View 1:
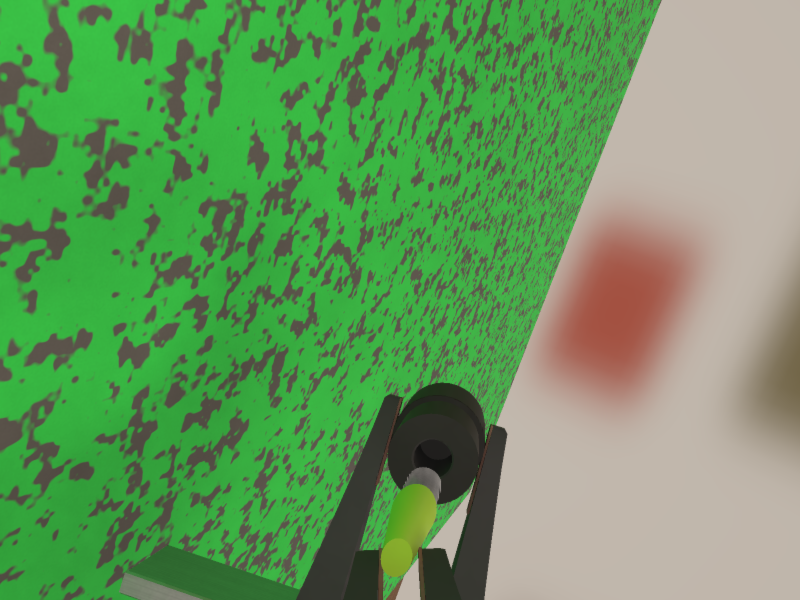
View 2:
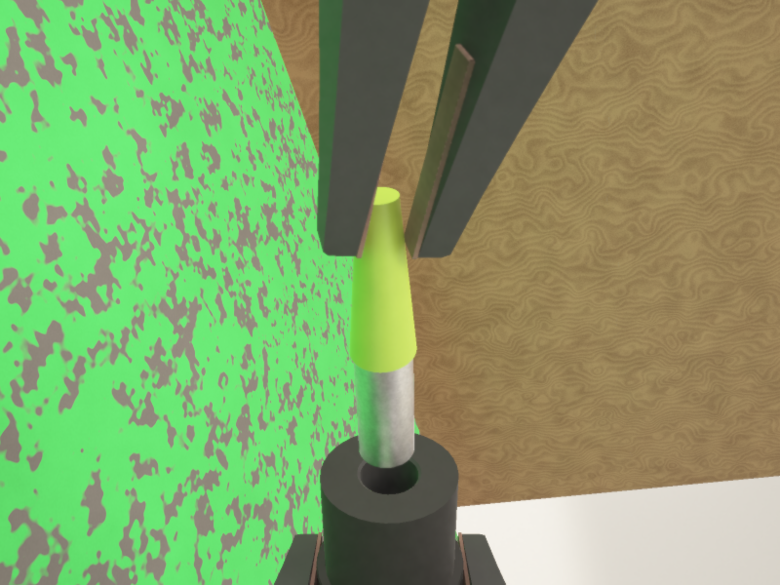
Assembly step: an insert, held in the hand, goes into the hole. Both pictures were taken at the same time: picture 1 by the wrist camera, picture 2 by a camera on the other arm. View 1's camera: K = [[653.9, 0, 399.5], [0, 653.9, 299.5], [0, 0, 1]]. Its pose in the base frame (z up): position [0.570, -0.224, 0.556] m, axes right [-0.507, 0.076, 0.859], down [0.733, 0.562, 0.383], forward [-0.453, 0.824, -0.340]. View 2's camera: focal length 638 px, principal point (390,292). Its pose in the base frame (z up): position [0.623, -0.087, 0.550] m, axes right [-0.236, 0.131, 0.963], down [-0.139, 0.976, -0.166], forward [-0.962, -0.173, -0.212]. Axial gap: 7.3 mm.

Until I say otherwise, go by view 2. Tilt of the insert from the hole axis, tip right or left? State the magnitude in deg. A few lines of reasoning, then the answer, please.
Tip at (386,450)
30 mm back along its center line: (379,256)
If it were straight, that would be at (385,253)
The difference has a component of 5.2 px left
At about 8.15 px/mm, that's 5.2 / 8.15 = 0.6 mm
Its tail end leans asin(0.6 / 30) = 1° that way, so its tip points right
=> Right, 1°
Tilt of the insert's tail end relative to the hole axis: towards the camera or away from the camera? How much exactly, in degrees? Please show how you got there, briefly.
Tip at (386,450)
30 mm back along its center line: (379,256)
If it were straight, that would be at (385,253)
The difference has a component of 3.1 px towards the camera
At about 2.92 px/mm, that's 3.1 / 2.92 = 1.1 mm
Its tail end leans asin(1.1 / 30) = 2° that way, so its tip points away from the camera
=> Towards, 2°
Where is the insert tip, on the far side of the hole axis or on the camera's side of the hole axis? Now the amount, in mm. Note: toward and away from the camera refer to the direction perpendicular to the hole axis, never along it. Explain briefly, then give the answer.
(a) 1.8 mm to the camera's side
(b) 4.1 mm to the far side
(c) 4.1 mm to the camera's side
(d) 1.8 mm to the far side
View 2: tip at (386,450), hole at (389,472)
View 1: tip at (423,484), hole at (432,459)
Let g be the gap along the axis, d the offset away from view 2's camera, and s the offset to the right in view 2
s ≈ -0.3 mm
In view 2 it looks 3.0 mm out along the axis: 0.77 g + 0.64 d = 3.0
In view 1 it looks 5.8 mm out along the axis: 0.26 g - 0.96 d - 0.03 s = 5.8
Solving: g = 7.3 mm, d = -4.1 mm
=> c
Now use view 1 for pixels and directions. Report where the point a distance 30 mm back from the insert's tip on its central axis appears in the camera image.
(403,538)
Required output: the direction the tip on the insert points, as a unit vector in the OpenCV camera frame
[0.16, -0.04, 0.99]
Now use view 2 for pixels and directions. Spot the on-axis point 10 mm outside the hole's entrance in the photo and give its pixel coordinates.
(388,417)
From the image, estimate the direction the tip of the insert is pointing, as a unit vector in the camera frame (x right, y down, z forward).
[0.03, 0.90, 0.44]
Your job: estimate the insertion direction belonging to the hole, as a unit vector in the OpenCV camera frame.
[0.01, 0.91, 0.41]
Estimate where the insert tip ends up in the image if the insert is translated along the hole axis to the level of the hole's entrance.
(387,490)
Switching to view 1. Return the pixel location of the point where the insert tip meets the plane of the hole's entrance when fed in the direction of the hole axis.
(426,475)
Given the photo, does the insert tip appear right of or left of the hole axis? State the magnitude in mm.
Left, 0.2 mm
